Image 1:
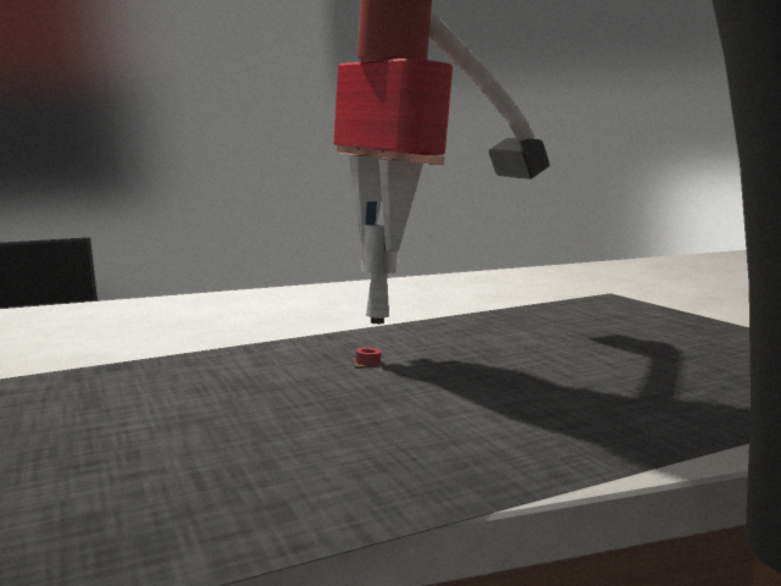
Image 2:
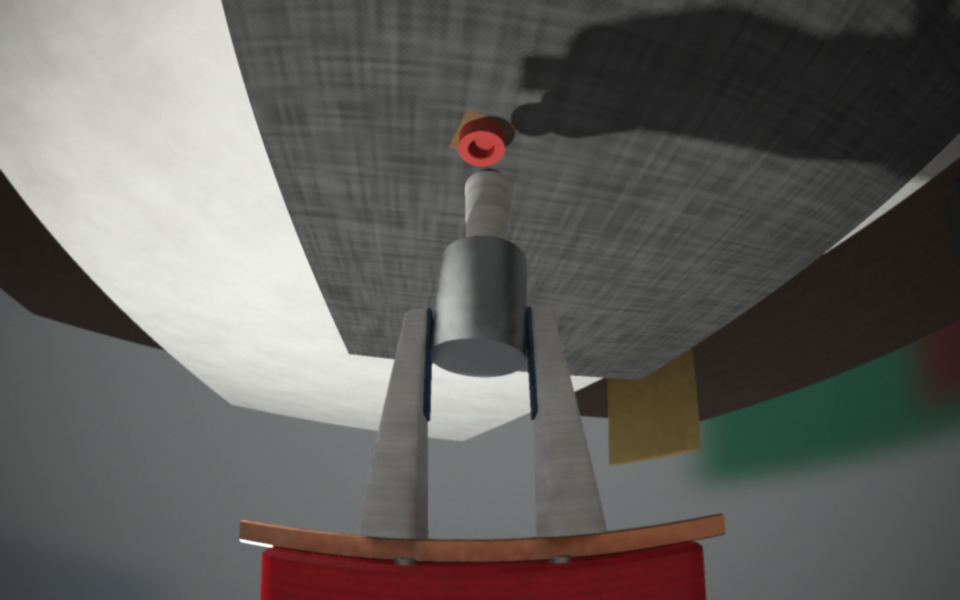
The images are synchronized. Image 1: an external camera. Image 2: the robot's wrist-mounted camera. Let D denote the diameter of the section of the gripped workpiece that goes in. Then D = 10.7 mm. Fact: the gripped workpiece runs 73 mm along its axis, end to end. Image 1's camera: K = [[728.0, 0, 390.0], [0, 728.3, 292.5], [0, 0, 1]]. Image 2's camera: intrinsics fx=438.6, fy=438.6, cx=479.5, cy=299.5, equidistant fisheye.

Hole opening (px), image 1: (368, 350)
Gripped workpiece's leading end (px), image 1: (377, 323)
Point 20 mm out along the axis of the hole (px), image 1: (370, 325)
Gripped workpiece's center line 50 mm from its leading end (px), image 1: (379, 257)
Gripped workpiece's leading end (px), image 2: (490, 178)
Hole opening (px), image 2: (481, 149)
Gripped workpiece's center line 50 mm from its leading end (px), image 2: (482, 290)
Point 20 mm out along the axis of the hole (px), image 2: (480, 182)
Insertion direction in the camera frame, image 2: [0.02, -0.86, 0.51]
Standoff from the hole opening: 22.1 mm
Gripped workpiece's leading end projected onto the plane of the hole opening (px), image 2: (490, 142)
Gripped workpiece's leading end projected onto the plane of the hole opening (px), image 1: (375, 351)

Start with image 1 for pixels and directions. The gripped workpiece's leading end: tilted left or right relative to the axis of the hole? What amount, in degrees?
Right, 1°

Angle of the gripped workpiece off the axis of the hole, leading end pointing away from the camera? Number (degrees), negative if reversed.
-2

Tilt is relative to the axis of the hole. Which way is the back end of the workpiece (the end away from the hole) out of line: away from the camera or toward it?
Away from the camera

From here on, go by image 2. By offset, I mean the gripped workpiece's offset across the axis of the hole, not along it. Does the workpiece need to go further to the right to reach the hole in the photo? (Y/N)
N

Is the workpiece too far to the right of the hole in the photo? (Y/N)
Y

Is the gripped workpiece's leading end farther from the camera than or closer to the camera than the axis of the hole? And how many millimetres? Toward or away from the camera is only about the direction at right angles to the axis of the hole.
Closer, 4.0 mm

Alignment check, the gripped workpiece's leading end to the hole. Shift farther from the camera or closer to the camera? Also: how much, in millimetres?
Farther, 4.0 mm
